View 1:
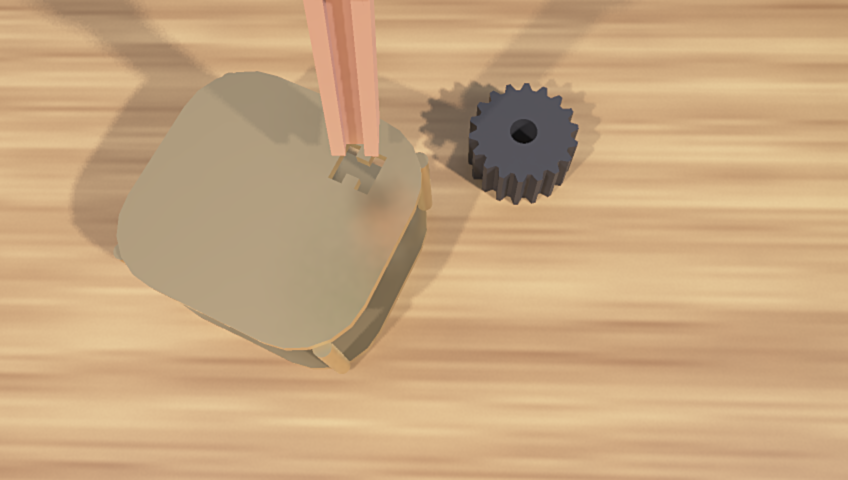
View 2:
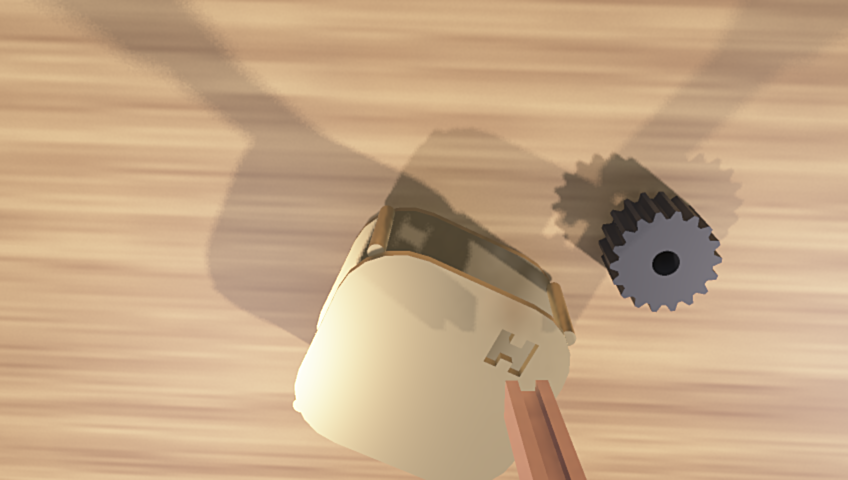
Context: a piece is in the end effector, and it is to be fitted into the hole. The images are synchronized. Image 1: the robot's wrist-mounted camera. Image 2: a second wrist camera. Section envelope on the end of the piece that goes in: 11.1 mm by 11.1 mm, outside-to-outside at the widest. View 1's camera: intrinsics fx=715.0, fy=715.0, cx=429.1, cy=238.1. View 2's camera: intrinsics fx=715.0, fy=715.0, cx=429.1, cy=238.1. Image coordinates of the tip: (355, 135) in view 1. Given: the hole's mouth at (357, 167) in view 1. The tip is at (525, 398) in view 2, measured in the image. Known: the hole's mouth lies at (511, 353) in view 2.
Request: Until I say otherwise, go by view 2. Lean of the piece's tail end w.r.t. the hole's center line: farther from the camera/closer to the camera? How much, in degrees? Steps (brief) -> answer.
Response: Tip at (525, 398)
30 mm back along its center line: (548, 470)
If it were straight, that would be at (537, 476)
The difference has a component of 4.5 px closer to the camera
At about 3.62 px/mm, that's 4.5 / 3.62 = 1.2 mm
Its tail end leans asin(1.2 / 30) = 2° that way, so its tip points farther from the camera
Final answer: Closer, 2 degrees
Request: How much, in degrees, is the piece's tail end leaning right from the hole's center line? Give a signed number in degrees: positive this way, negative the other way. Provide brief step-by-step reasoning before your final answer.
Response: Tip at (525, 398)
30 mm back along its center line: (548, 470)
If it were straight, that would be at (537, 476)
The difference has a component of 11.7 px right
At about 4.52 px/mm, that's 11.7 / 4.52 = 2.6 mm
Its tail end leans asin(2.6 / 30) = 5° that way, so its tip points left
Final answer: +5
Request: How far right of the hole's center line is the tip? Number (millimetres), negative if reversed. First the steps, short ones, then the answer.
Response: Tip at (525, 398), hole at (511, 353)
Gap along the axis ≈ 21.2 mm
Pushed straight in, it lands at (519, 356)
Its miss has a component of 7.9 px right
Scale that way ≈ 3.47 px/mm
Offset = 7.9 / 3.47 = 2.3 mm
Final answer: +2.3
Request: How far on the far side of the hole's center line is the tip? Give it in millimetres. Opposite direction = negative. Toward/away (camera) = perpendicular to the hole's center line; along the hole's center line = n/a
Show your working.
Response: View 2: tip at (525, 398), hole at (511, 353)
View 1: tip at (355, 135), hole at (357, 167)
Let g be the gap along the axis, d the offset away from view 2's camera, and s the offset to the right in view 2
s ≈ 2.3 mm
In view 2 it looks 12.1 mm out along the axis: 0.52 g + 0.86 d - 0.01 s = 12.1
In view 1 it looks 7.4 mm out along the axis: 0.42 g - 0.9 d - 0.14 s = 7.4
Solving: g = 21.2 mm, d = 1.3 mm
Final answer: +1.3
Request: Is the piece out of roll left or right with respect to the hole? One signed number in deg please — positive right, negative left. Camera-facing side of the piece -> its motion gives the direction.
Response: -26
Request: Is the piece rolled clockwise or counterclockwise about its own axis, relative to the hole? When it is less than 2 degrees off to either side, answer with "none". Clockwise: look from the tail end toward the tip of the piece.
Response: Counterclockwise
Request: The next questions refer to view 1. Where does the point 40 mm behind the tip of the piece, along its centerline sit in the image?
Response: (344, 31)
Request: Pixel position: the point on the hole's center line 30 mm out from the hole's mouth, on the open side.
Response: (340, 115)
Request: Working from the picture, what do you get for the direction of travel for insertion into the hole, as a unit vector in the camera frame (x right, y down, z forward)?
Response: [0.04, 0.31, 0.95]
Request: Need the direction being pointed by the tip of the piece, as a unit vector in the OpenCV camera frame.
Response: [-0.04, 0.36, 0.93]
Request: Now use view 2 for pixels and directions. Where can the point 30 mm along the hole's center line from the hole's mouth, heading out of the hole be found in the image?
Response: (519, 415)
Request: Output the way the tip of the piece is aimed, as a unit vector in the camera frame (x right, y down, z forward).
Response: [-0.04, -0.32, 0.95]
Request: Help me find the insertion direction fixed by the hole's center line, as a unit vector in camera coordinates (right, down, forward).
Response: [0.04, -0.37, 0.93]
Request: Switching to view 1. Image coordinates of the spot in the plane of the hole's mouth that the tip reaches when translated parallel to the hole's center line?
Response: (366, 170)
